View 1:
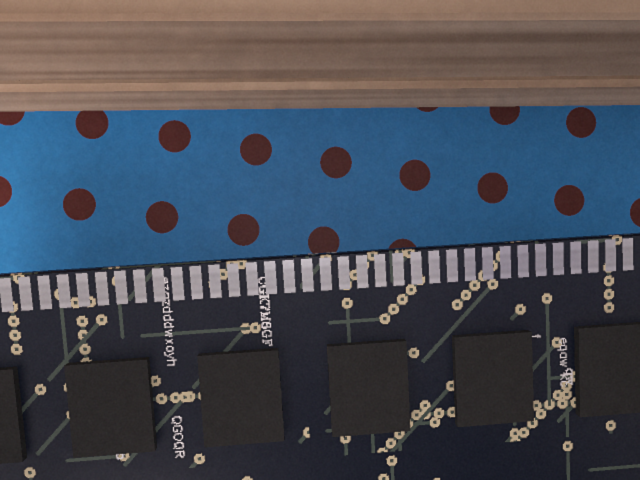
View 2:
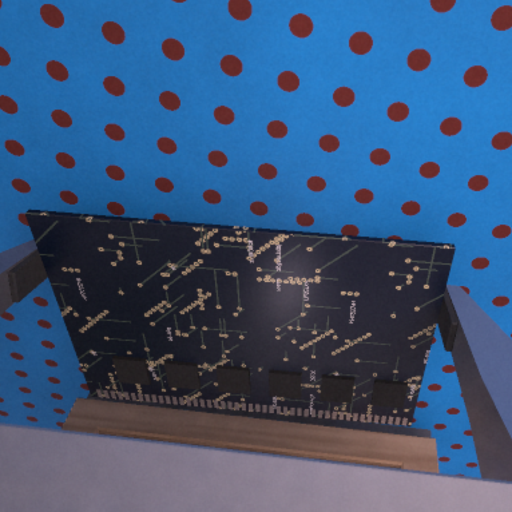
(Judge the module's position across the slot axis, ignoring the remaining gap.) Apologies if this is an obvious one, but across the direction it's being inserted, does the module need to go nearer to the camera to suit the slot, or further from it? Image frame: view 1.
nearer
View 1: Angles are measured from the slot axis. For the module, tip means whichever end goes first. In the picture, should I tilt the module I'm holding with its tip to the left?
No
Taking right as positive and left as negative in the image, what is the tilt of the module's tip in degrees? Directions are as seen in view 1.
-2.0°
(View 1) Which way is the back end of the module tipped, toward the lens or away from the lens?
Away from the lens
